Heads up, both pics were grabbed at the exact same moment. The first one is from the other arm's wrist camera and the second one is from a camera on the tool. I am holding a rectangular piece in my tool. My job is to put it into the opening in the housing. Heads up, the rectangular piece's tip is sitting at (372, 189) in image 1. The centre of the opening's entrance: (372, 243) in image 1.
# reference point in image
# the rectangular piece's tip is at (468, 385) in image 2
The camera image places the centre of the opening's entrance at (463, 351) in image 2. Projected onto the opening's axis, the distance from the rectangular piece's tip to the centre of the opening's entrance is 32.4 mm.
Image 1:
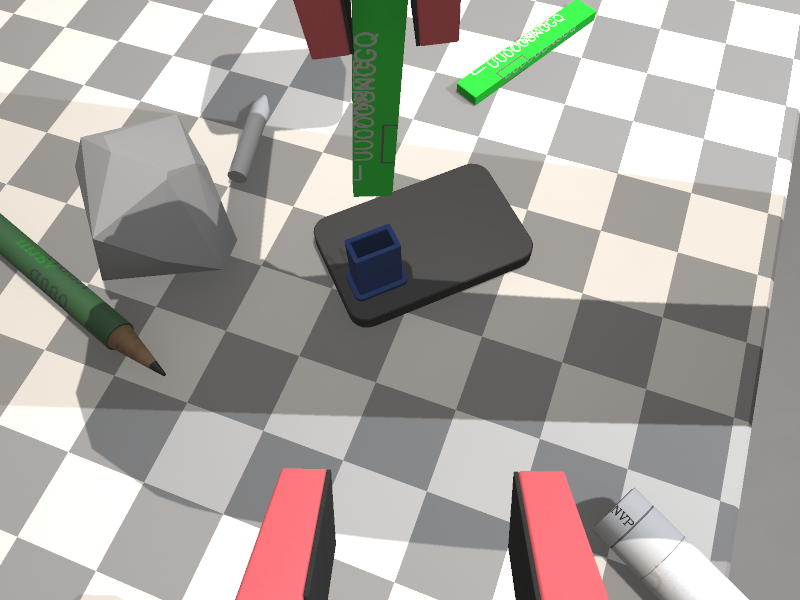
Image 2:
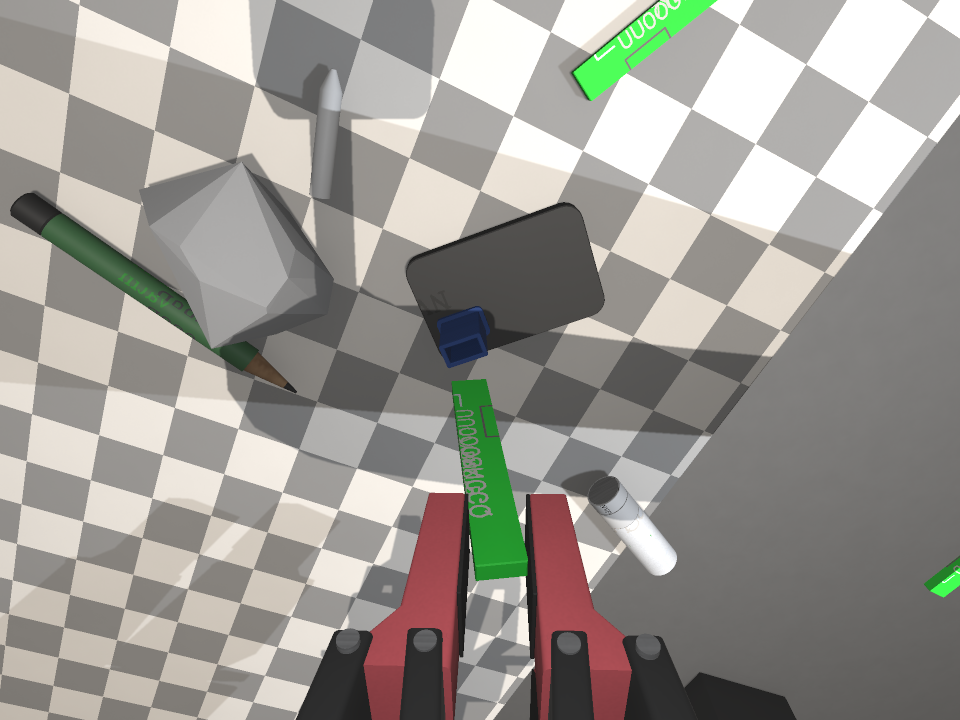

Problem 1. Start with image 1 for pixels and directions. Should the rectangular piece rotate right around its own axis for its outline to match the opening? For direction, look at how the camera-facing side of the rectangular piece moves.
Yes
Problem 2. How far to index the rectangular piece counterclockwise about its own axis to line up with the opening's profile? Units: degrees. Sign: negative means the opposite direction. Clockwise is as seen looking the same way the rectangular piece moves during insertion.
19.2
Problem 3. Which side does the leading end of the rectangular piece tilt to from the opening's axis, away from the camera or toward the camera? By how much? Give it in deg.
Away, 2.3°
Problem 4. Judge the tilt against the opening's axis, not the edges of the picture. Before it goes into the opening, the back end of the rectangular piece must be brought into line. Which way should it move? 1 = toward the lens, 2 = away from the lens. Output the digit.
2
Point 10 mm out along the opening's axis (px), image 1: (370, 228)
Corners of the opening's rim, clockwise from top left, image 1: (350, 242), (386, 228), (394, 243), (357, 257)
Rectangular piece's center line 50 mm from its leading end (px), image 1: (376, 87)
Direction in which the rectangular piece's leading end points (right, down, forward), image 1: [-0.06, 0.45, 0.89]
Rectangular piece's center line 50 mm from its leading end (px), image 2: (483, 469)
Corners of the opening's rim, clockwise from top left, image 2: (444, 349), (476, 338), (482, 352), (450, 363)
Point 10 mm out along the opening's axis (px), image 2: (463, 361)
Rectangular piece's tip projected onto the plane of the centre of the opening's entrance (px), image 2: (468, 349)
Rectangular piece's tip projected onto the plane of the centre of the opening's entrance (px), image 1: (377, 240)
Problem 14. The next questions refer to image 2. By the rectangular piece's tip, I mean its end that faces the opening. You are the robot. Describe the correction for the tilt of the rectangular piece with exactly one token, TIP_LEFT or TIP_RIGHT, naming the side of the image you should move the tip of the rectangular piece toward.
TIP_RIGHT
